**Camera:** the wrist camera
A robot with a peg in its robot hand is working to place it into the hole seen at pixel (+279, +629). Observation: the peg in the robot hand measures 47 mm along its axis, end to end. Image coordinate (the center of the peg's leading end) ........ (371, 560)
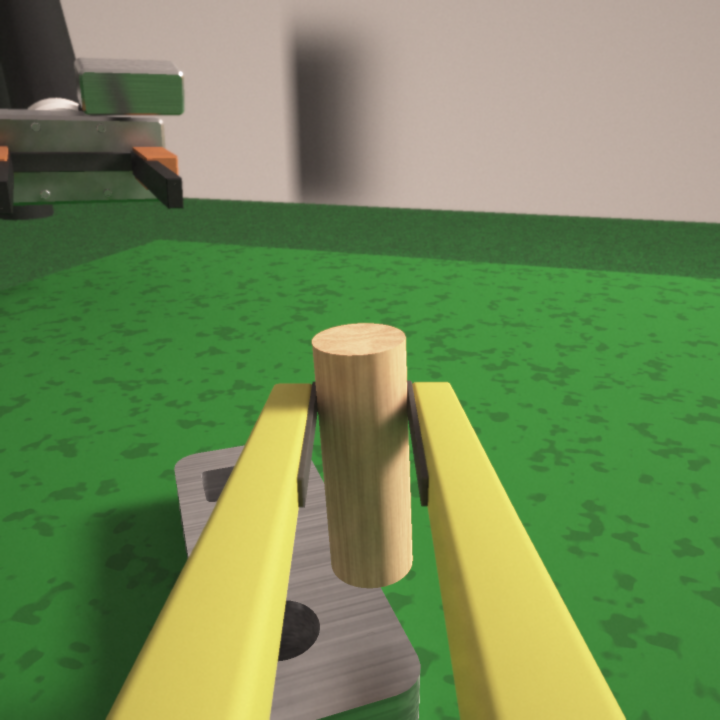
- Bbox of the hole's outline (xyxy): [237, 600, 319, 661]
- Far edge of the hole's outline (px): (280, 600)
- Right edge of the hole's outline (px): (319, 626)
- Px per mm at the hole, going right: 4.9
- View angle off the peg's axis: 52°
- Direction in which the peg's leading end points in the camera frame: [0.05, 0.93, 0.36]
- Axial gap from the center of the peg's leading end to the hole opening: 17 mm
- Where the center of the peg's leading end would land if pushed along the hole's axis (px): (371, 627)
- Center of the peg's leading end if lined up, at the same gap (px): (274, 562)
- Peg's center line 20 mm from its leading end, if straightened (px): (371, 473)
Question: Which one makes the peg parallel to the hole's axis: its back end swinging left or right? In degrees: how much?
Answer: Right, 3°
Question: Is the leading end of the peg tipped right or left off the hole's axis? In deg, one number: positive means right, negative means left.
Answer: 3
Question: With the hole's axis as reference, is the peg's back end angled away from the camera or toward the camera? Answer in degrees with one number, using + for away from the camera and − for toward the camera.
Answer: 0
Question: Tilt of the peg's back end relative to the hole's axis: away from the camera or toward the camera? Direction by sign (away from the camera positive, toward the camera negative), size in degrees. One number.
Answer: 0
